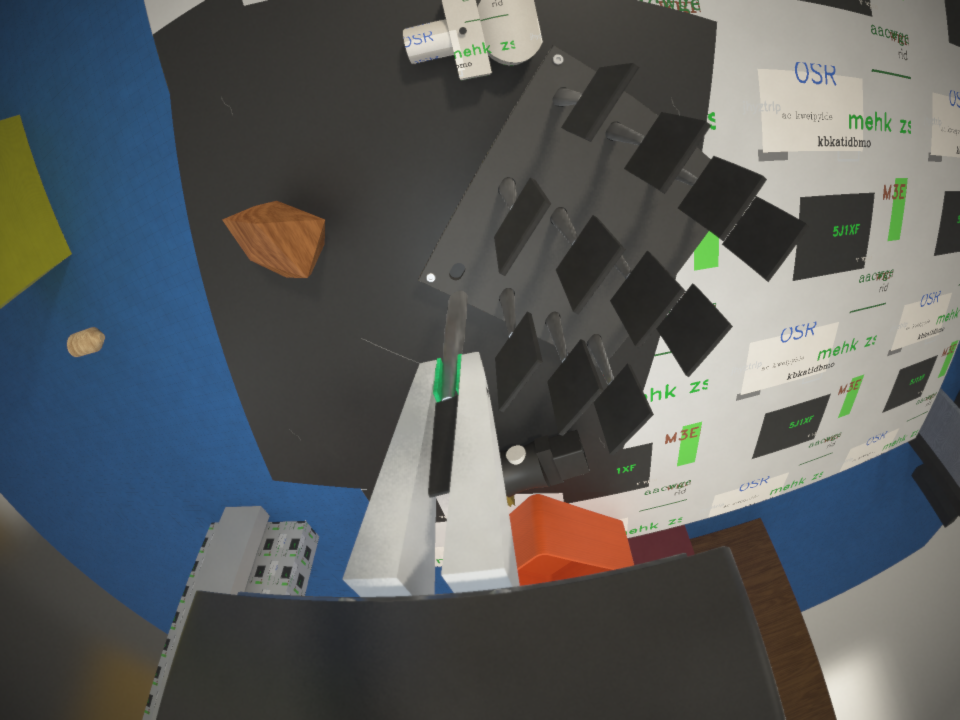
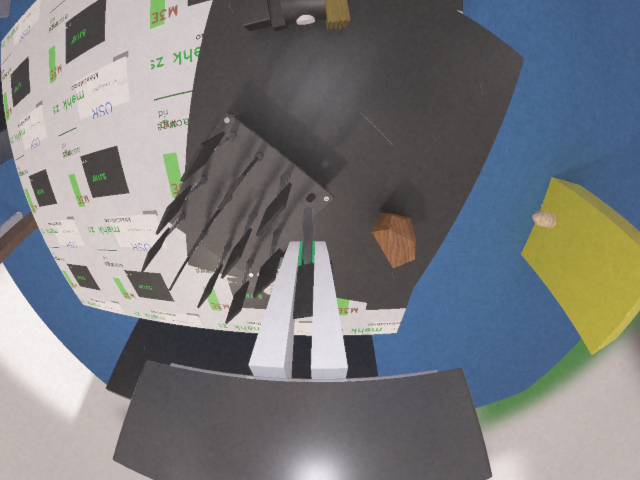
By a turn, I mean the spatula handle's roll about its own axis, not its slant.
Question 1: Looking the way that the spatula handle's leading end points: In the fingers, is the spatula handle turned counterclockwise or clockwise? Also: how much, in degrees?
12° counterclockwise
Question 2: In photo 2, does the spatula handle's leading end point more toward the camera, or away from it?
away
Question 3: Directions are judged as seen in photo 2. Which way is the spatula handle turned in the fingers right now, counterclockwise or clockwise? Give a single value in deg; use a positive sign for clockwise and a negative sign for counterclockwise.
-12
